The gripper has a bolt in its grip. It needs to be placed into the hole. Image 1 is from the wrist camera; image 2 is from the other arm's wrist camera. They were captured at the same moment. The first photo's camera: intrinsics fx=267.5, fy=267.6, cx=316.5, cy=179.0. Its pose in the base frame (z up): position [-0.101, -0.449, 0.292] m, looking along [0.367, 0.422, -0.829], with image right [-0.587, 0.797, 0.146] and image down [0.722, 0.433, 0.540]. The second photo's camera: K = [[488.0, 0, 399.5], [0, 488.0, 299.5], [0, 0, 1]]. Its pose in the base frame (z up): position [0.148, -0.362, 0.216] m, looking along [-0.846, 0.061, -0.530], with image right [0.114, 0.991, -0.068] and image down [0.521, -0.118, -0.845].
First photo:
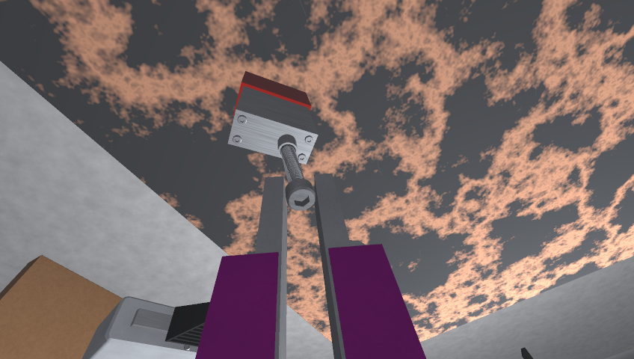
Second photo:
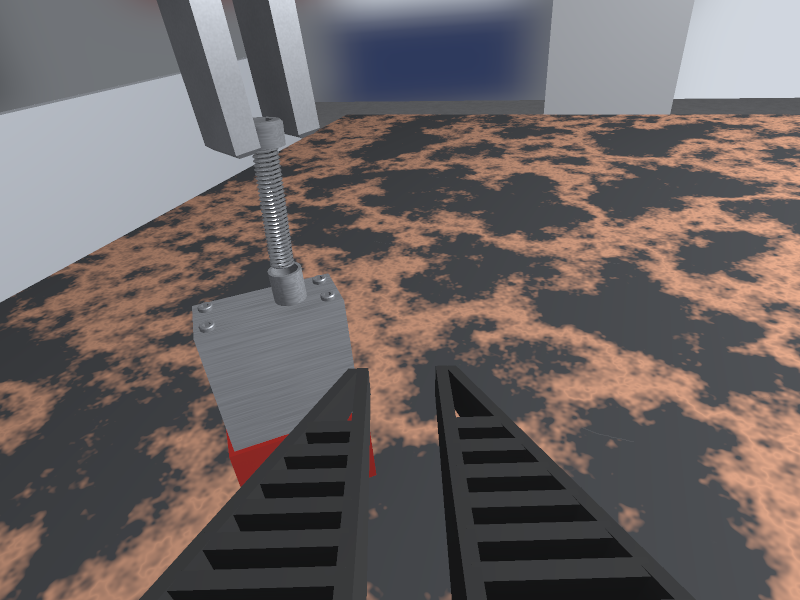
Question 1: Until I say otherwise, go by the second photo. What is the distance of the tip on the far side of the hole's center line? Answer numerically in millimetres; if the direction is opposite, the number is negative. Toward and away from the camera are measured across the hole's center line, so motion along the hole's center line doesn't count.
0.8

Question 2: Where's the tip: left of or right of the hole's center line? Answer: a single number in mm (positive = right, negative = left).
-0.4

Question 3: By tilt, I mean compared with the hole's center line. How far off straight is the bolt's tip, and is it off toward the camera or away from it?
2°, toward the camera

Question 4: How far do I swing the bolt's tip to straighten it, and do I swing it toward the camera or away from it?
2°, away from the camera

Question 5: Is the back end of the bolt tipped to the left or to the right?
right
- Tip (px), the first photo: (288, 151)
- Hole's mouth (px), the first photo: (288, 151)
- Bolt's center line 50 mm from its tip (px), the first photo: (299, 192)
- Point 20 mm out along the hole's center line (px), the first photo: (289, 165)
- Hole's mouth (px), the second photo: (284, 269)
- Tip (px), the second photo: (282, 264)
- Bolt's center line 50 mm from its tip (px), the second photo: (263, 138)
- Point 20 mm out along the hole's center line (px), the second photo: (274, 224)
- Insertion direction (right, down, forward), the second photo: [0.07, 0.85, 0.53]
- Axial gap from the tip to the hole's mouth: 2.0 mm
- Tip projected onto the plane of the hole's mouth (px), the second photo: (283, 268)
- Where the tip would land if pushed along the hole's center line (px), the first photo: (287, 150)
